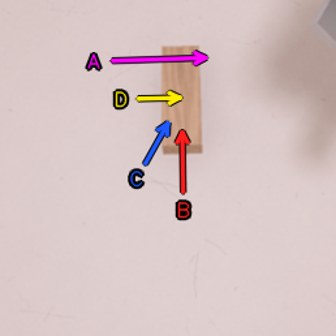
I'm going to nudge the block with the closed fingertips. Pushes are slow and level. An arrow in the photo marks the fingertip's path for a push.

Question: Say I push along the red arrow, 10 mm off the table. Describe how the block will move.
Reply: It slides along with almost no turn.
